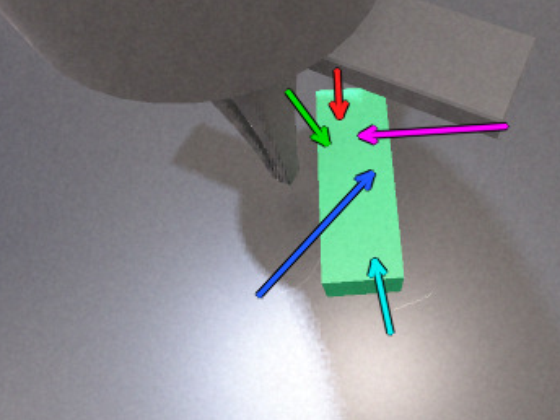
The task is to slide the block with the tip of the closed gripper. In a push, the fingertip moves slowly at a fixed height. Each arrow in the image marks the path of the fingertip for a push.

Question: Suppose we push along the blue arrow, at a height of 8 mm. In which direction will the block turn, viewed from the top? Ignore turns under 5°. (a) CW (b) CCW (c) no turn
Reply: b
